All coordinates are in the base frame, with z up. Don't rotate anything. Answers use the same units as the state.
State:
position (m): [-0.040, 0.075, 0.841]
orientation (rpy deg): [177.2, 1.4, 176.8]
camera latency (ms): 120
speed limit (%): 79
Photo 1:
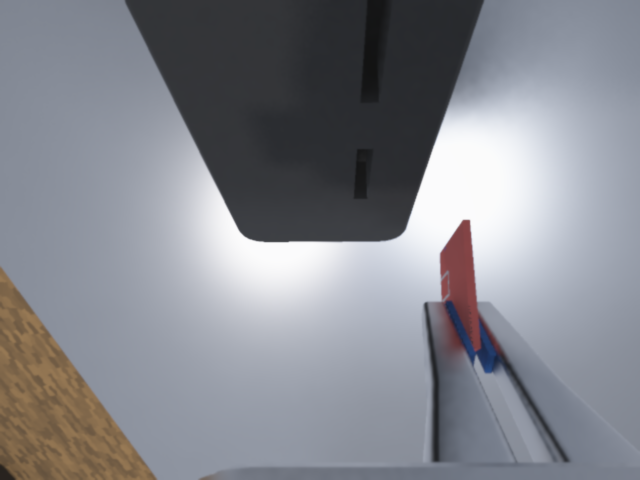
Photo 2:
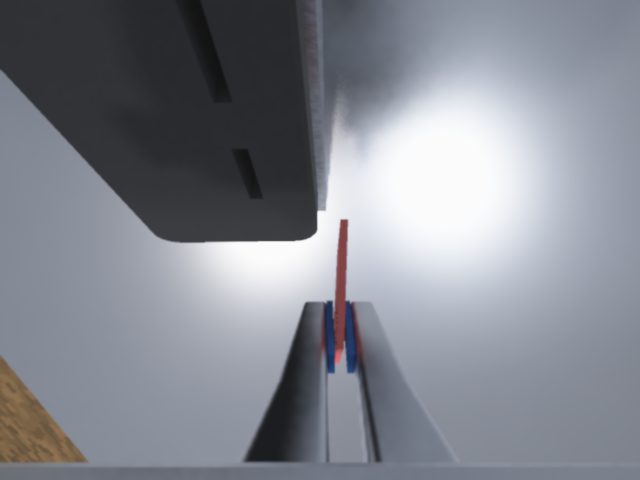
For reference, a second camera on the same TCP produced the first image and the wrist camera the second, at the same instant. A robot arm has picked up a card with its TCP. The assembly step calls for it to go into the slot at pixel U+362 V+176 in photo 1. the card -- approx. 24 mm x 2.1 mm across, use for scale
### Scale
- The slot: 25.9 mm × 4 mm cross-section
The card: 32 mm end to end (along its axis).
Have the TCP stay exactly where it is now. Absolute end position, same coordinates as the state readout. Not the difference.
[-0.040, 0.075, 0.841]
